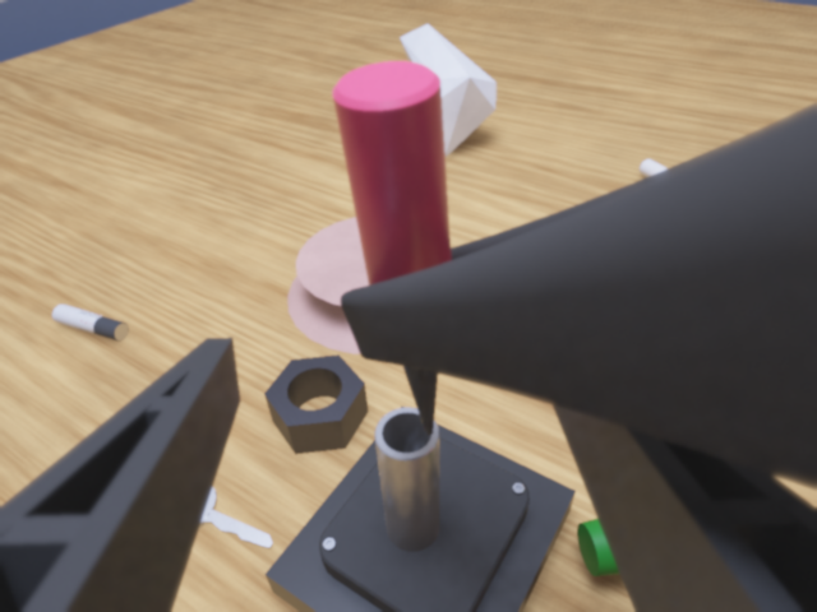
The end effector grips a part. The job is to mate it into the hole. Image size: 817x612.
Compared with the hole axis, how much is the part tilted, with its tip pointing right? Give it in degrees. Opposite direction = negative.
3
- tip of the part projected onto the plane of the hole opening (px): [429, 443]
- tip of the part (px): [429, 432]
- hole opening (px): [406, 432]

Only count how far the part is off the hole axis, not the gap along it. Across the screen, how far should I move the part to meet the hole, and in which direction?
6 mm to the left

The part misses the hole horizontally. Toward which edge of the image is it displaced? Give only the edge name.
right
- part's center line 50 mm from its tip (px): [412, 299]

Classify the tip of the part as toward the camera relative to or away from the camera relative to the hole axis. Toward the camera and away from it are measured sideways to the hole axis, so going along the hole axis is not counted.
toward

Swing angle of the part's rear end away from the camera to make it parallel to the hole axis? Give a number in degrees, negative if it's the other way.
2

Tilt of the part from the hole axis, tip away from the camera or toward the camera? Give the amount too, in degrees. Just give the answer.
away, 2°
